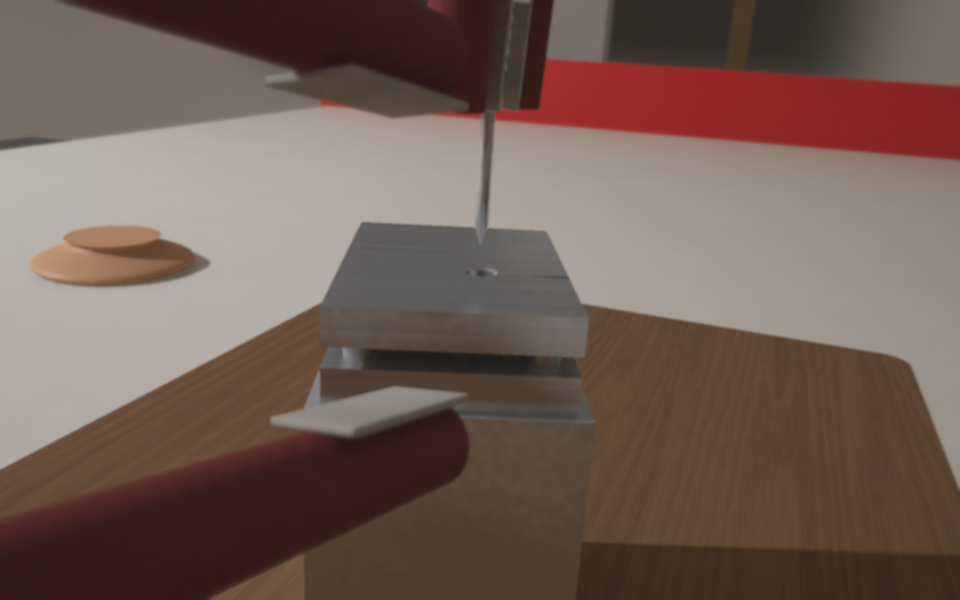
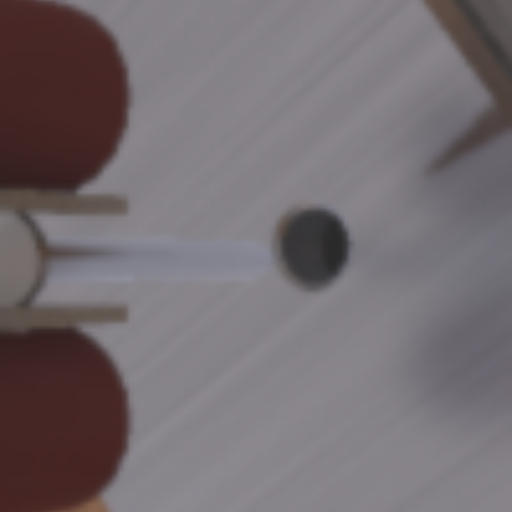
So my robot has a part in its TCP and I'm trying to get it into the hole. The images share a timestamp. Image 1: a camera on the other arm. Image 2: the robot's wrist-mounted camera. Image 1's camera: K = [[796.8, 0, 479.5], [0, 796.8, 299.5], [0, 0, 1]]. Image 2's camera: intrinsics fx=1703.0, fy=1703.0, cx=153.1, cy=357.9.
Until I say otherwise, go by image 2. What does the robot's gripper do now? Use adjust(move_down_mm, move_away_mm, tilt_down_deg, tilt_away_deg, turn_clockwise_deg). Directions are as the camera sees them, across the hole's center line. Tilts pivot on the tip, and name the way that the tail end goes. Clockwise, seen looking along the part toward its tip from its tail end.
adjust(-0.9, 0.3, 0, 0, 0)
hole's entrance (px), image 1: (480, 271)
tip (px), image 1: (480, 244)
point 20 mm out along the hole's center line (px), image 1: (486, 163)
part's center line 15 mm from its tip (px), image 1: (485, 161)
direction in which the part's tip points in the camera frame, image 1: [-0.06, 0.95, 0.31]
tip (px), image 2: (277, 259)
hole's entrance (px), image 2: (311, 245)
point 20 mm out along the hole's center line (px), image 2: (156, 243)
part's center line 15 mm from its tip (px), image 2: (156, 259)
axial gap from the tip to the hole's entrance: 5 mm
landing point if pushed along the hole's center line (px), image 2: (314, 259)
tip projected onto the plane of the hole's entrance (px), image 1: (478, 272)
